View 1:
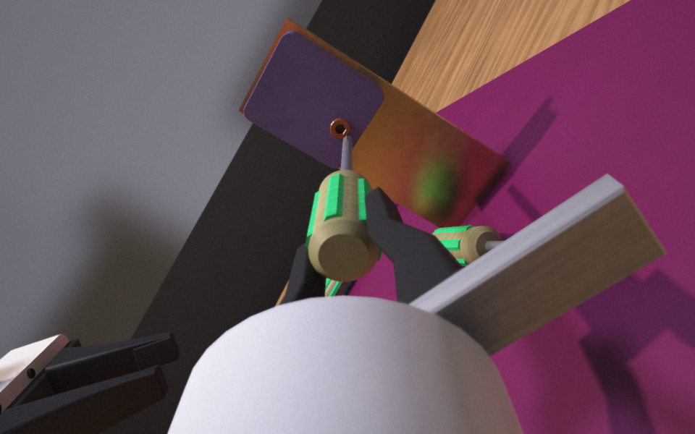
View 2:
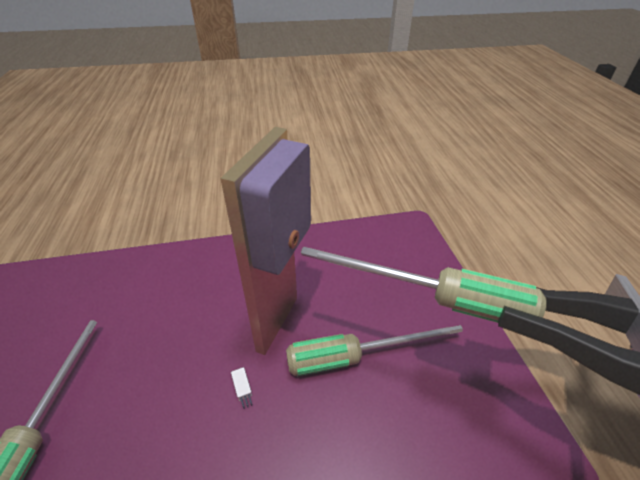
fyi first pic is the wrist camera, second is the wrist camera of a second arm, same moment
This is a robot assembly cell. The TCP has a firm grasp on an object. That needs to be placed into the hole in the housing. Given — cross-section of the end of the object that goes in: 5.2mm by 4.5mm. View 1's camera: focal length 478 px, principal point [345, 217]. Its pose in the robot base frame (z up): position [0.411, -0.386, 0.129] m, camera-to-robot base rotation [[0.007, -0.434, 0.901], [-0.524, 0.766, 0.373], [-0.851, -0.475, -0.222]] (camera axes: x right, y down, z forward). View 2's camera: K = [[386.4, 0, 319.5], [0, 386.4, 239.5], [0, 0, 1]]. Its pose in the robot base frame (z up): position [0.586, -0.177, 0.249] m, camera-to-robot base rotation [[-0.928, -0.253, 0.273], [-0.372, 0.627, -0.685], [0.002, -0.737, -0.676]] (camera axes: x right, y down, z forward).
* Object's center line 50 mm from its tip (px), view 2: [386, 271]
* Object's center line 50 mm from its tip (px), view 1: [346, 169]
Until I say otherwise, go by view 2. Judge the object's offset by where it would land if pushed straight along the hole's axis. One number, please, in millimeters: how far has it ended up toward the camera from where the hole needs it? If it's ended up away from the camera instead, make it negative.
-3.0 mm
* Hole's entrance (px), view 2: [295, 239]
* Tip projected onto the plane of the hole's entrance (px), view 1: [347, 137]
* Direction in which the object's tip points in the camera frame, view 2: [-0.94, -0.22, 0.27]
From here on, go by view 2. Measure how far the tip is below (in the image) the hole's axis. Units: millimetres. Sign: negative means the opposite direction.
5.1
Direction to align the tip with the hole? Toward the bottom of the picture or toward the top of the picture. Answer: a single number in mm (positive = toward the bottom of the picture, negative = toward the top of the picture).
-5.1
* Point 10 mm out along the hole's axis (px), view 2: [311, 244]
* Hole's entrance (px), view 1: [340, 129]
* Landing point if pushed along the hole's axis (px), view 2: [294, 248]
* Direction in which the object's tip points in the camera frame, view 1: [0.01, -0.41, 0.91]
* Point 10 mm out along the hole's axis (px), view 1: [339, 134]
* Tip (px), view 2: [302, 251]
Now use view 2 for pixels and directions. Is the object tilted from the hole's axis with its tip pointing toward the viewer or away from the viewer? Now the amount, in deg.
0°
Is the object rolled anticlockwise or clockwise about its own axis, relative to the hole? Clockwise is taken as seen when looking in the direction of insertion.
Clockwise
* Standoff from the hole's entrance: 4.9 mm
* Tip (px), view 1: [347, 139]
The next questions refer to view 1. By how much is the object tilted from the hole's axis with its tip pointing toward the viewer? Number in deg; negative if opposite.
-2
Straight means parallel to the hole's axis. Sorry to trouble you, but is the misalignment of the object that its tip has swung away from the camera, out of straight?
Yes
